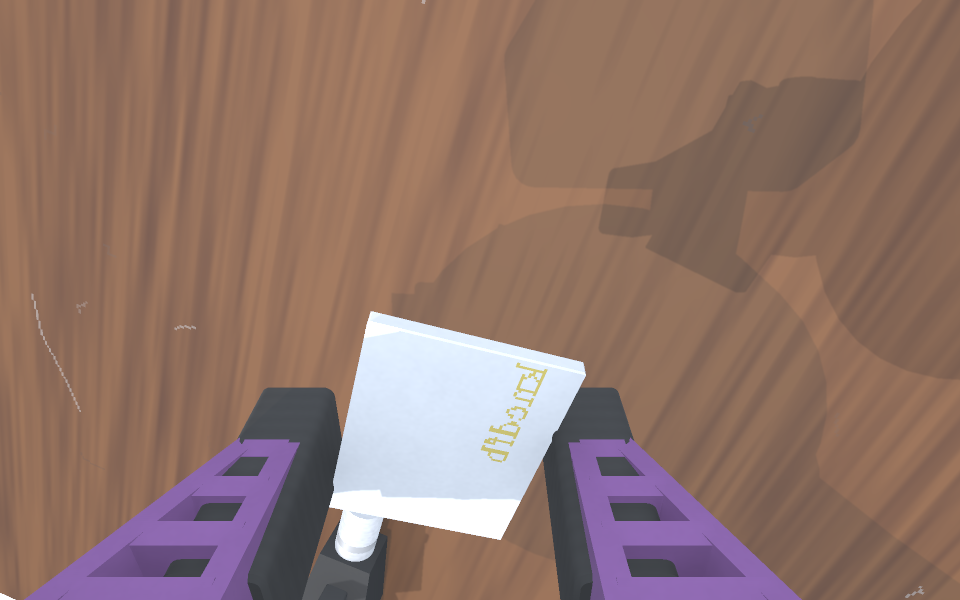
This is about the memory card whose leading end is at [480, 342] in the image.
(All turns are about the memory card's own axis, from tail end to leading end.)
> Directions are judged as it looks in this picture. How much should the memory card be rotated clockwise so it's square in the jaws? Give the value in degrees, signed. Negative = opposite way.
-1
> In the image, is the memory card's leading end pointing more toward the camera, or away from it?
toward
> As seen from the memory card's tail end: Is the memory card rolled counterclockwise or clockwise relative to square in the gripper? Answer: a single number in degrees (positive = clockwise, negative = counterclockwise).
-1
